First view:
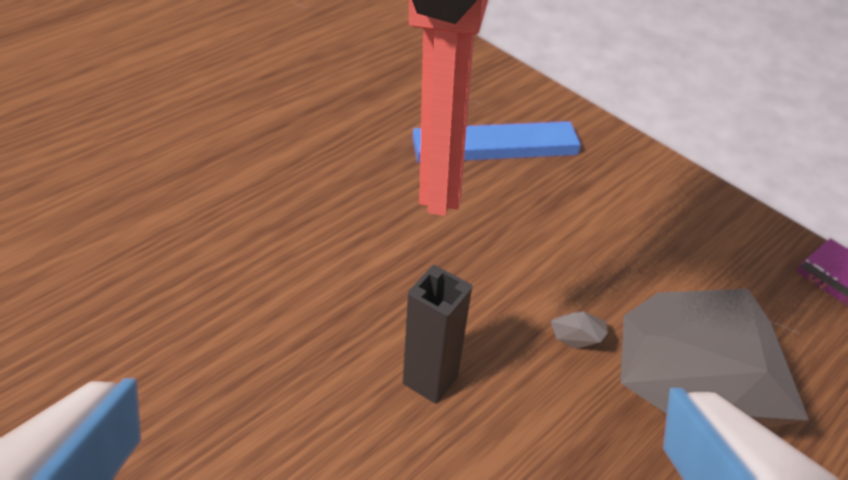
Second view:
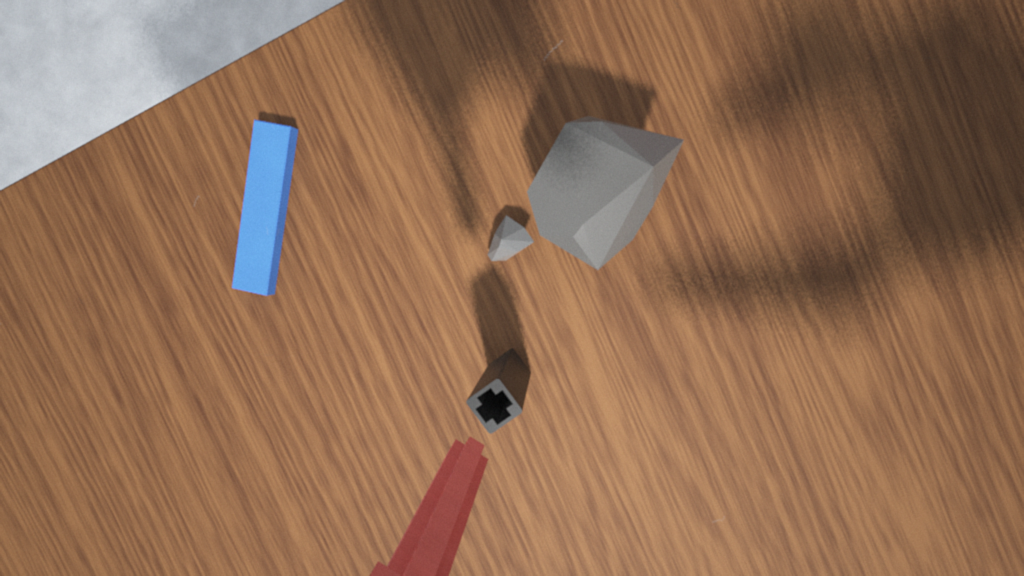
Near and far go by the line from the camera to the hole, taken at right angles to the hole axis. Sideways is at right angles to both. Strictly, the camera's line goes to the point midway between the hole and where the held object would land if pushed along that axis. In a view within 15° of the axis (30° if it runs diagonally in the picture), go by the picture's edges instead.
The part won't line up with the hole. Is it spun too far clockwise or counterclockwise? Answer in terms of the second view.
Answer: It's spun 22° too far counterclockwise.
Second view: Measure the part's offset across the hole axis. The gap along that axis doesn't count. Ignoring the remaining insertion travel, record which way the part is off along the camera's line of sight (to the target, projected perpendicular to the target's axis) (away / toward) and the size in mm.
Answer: Away, 2.8 mm
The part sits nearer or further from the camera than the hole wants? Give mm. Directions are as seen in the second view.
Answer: Further, 2.8 mm.
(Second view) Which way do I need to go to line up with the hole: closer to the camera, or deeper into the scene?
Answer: Closer to the camera.
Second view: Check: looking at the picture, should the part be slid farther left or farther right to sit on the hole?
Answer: Farther right
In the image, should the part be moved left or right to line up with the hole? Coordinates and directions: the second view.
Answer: Right
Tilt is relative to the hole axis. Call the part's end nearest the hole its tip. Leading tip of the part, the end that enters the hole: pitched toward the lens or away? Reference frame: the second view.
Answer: Toward the lens
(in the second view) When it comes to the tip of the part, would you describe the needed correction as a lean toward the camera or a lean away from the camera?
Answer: Away
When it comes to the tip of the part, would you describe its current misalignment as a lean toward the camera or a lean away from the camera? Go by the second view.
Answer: Toward
